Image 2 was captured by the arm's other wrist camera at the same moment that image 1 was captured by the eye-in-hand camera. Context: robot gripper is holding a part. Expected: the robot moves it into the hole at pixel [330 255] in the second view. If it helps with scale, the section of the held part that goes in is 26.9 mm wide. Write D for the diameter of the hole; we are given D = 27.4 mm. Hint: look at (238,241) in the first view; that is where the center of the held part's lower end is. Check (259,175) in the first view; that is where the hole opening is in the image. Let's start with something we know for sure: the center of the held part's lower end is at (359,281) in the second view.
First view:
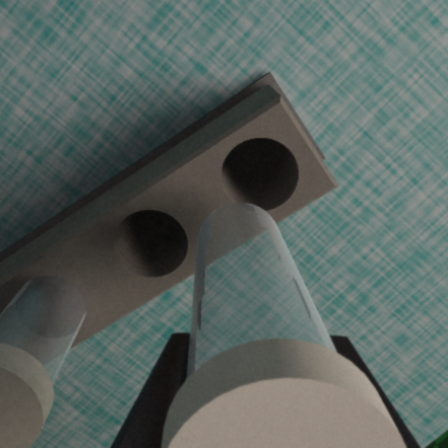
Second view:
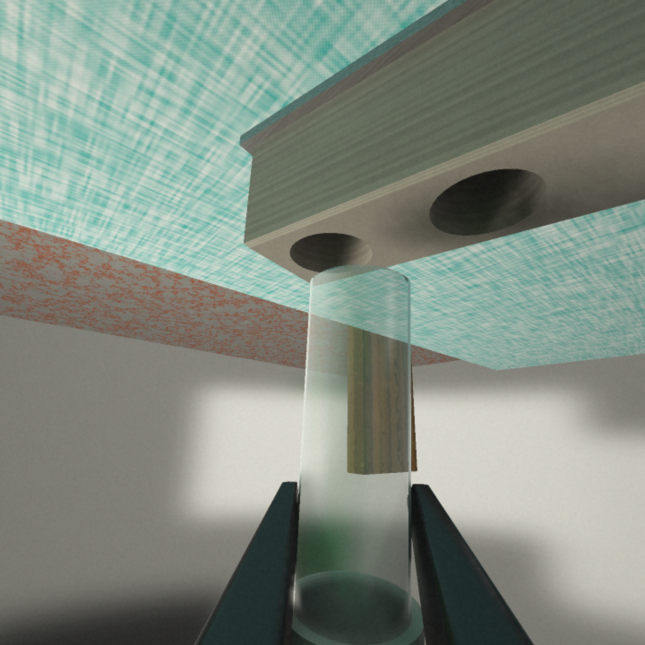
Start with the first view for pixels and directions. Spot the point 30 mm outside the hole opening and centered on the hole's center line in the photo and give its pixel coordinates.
(269,208)
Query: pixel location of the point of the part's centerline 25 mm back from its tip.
(245,276)
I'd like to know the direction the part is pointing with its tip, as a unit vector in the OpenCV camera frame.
[-0.01, -0.14, 0.99]
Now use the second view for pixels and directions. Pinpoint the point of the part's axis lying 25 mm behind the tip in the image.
(357,373)
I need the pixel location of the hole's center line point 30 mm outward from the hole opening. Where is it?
(329,342)
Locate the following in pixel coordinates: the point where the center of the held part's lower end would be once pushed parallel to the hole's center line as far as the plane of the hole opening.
(359,226)
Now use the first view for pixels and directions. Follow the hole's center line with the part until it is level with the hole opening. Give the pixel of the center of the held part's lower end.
(236,219)
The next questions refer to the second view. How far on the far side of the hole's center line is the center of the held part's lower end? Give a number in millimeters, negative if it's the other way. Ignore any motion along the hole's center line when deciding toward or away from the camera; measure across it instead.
-16.6
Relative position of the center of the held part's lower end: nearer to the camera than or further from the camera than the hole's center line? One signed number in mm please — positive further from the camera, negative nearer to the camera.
-16.6
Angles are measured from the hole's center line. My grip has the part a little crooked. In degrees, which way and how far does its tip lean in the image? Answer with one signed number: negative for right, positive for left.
-1.6°
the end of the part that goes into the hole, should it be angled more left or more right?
left
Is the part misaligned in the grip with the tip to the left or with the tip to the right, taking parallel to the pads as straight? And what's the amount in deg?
2.2 degrees right
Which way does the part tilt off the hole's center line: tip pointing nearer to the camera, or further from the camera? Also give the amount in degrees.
5.6 degrees nearer
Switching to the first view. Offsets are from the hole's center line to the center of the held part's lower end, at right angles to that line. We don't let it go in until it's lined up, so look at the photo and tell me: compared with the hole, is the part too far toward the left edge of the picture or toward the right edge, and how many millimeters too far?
Toward the left edge, 11.0 mm
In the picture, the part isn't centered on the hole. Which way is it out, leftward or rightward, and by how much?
Leftward, 11.0 mm
